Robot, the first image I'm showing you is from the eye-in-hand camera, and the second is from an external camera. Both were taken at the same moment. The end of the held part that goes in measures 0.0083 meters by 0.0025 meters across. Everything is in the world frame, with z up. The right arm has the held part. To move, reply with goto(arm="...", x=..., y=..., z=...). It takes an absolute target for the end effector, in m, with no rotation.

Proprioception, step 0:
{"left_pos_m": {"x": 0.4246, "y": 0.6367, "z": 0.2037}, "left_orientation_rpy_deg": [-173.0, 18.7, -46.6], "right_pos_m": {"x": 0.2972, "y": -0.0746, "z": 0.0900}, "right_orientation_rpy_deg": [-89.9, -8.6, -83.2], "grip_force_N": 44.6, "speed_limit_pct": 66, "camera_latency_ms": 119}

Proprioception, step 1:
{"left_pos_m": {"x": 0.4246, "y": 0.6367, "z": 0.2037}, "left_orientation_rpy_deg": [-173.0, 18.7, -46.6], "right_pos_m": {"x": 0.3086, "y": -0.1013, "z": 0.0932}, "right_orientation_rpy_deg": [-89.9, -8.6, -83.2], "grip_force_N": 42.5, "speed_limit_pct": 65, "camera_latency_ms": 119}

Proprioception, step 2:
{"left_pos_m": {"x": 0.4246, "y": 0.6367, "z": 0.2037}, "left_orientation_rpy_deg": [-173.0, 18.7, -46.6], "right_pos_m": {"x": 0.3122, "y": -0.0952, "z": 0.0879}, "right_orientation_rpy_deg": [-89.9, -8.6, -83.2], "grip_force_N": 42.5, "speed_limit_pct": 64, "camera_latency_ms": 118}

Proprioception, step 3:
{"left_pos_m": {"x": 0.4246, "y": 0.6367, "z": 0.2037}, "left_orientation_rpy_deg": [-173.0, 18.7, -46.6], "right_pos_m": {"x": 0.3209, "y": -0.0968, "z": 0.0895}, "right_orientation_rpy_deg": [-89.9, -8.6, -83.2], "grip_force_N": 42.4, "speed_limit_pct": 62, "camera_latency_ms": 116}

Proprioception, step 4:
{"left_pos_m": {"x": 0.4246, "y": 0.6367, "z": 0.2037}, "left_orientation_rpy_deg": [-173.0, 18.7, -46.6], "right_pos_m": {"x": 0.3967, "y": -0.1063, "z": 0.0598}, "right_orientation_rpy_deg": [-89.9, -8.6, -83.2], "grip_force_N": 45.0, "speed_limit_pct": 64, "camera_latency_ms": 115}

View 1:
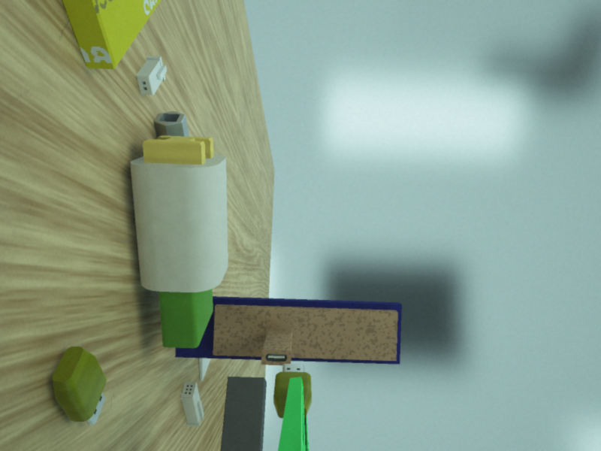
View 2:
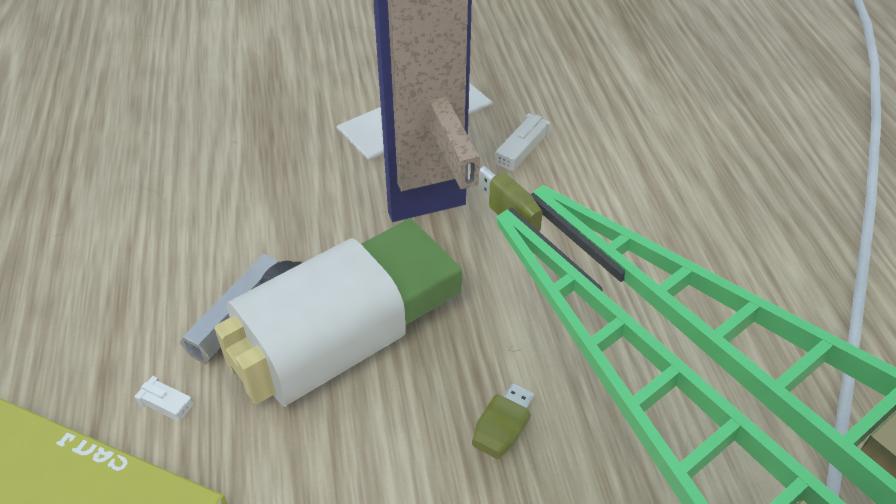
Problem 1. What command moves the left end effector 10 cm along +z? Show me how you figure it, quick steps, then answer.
Now at {"x": 0.4246, "y": 0.6367, "z": 0.2037}
Move by {"x": 0.0000, "y": 0.0000, "z": 0.1000}
x: 0.4246 + 0.0000 = 0.4246
y: 0.6367 + 0.0000 = 0.6367
z: 0.2037 + 0.1000 = 0.3037
So: goto(arm="left", x=0.4246, y=0.6367, z=0.3037)
